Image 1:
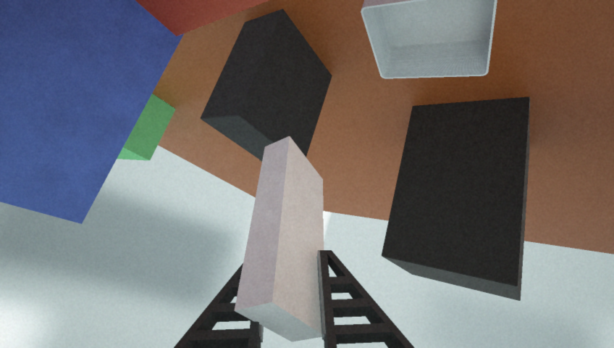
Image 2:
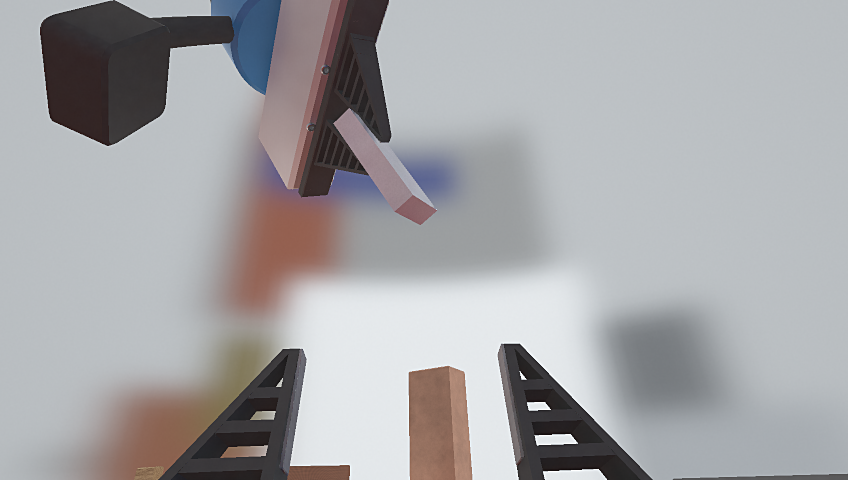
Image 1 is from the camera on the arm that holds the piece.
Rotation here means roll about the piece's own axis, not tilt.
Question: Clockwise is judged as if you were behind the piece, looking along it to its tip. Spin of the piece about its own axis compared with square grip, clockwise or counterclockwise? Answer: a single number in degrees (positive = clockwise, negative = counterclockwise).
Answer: -32

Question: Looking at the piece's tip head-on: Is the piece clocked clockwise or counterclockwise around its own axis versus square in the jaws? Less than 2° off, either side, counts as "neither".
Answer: clockwise
